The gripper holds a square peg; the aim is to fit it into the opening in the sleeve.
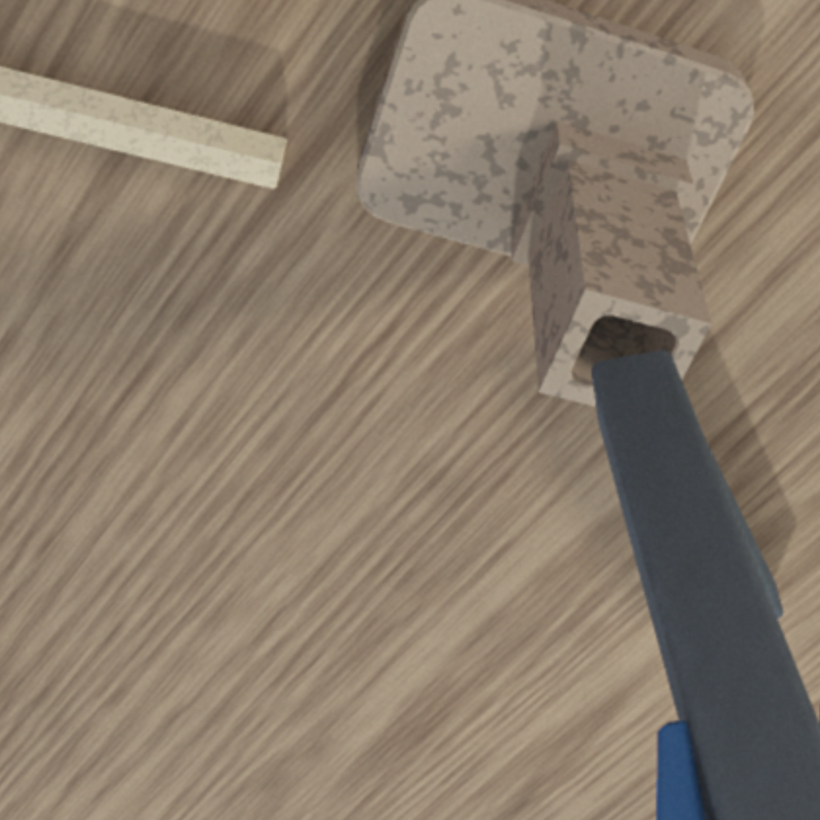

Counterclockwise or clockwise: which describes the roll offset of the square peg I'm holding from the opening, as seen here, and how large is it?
Counterclockwise, 27°.
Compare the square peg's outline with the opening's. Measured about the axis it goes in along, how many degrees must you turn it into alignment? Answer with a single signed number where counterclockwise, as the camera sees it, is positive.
-27 degrees
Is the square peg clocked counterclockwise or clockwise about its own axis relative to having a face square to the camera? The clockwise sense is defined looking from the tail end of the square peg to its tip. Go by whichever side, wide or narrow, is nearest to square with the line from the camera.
clockwise
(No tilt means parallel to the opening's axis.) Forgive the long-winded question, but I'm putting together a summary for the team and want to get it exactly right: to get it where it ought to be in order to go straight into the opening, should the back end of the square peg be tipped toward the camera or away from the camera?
Away
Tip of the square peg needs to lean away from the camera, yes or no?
No
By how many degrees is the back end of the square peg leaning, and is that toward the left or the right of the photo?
4°, toward the right.
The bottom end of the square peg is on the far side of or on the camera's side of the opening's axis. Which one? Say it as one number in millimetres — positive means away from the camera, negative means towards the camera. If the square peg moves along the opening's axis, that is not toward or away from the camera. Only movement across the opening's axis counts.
-2.3
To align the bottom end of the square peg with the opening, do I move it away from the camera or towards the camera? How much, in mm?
away, 2.3 mm
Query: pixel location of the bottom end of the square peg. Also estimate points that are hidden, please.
[635, 391]
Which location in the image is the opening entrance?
[623, 358]
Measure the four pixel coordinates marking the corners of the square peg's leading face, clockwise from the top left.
[589, 362], [671, 348], [679, 418], [599, 432]
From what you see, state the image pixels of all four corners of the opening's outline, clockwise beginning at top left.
[598, 312], [682, 335], [647, 401], [566, 381]
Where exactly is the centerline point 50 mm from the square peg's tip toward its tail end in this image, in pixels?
[724, 658]
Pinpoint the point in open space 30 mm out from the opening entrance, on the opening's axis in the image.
[650, 516]
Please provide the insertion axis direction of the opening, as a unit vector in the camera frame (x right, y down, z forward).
[-0.05, -0.58, 0.82]
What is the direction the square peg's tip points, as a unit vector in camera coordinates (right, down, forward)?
[-0.10, -0.44, 0.89]
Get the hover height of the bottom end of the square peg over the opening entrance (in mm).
10.0 mm
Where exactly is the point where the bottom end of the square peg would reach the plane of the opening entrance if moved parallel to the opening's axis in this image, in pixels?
[627, 343]
